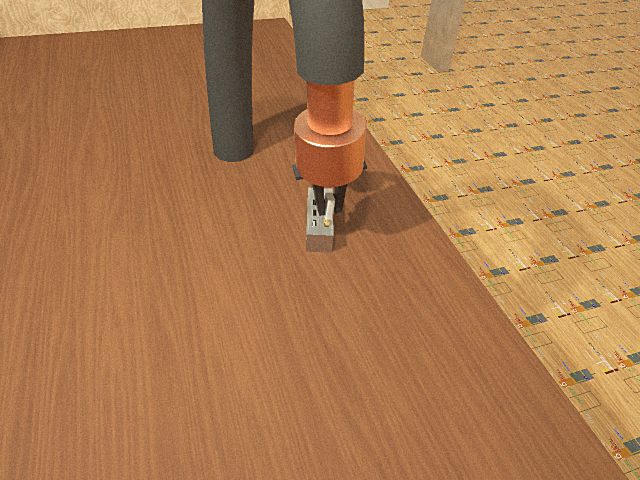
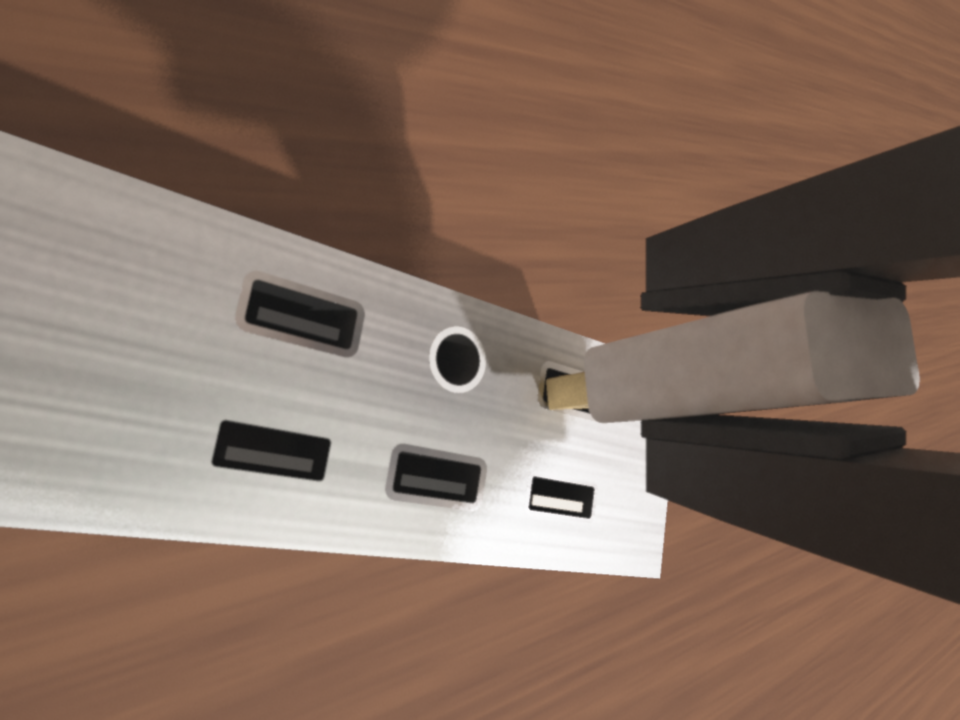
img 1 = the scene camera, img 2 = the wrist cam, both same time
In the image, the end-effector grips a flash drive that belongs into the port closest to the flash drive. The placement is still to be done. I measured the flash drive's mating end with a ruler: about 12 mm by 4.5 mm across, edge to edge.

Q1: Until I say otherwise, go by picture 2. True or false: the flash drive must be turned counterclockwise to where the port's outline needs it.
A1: False
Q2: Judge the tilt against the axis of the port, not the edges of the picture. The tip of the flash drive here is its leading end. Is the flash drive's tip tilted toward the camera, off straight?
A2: No.
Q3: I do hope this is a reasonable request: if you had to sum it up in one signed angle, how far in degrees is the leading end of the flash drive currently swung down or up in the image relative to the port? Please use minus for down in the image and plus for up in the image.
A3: -4.3°
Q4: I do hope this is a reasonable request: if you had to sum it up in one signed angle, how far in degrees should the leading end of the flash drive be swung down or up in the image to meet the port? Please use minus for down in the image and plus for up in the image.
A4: +4.3°
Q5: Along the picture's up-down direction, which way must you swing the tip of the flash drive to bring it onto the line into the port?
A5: Upward
